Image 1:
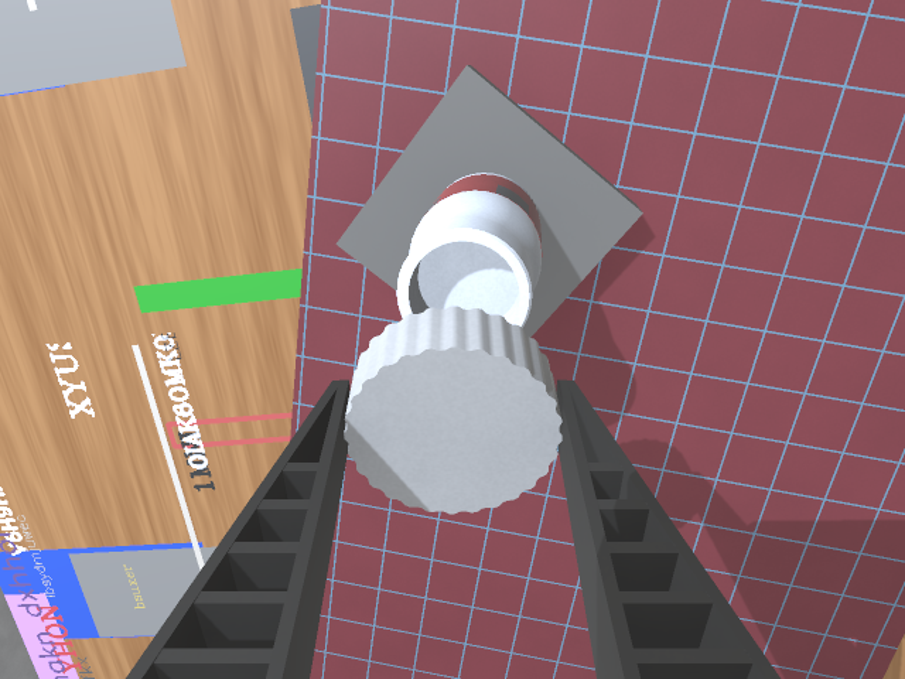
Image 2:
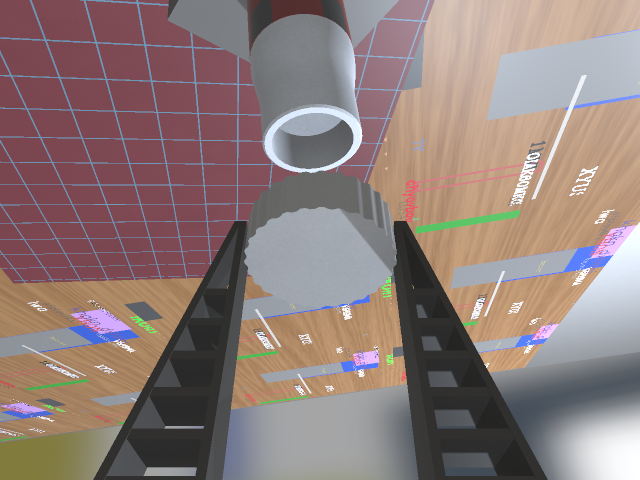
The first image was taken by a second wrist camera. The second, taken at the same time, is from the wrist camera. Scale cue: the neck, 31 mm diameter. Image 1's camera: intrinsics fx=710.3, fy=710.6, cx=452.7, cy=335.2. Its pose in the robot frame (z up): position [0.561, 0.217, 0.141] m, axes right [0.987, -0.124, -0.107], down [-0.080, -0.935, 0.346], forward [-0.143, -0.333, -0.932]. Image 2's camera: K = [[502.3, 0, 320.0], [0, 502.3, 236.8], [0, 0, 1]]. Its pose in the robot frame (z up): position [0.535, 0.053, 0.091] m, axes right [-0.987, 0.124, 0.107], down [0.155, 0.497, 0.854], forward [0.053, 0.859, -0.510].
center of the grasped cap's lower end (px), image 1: [453, 392]
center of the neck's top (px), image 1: [463, 296]
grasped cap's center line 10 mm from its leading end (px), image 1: [453, 427]
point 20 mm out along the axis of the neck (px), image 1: [454, 325]
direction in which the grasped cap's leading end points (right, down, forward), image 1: [0.00, -0.55, 0.84]
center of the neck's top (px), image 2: [312, 142]
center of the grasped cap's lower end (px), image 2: [320, 226]
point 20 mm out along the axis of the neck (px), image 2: [319, 195]
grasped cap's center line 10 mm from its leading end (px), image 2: [320, 255]
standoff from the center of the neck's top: 35 mm
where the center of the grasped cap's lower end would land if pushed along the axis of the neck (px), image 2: [307, 125]
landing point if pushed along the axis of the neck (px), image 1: [469, 328]
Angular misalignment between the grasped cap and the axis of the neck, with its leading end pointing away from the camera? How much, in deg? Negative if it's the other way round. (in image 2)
13
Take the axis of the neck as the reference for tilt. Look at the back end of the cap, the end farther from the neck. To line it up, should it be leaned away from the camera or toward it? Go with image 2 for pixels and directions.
Away
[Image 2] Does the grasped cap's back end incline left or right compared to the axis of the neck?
left
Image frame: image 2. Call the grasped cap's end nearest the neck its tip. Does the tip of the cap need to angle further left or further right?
Further left
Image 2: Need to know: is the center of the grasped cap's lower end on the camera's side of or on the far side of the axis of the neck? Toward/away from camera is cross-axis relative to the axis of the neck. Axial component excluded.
camera's side
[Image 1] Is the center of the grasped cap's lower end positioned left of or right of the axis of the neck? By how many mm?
right, 3 mm
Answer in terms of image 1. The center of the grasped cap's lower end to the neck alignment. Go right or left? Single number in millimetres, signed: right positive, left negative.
-3
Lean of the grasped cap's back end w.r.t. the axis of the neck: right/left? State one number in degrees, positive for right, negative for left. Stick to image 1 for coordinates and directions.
9
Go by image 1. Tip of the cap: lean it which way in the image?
Right
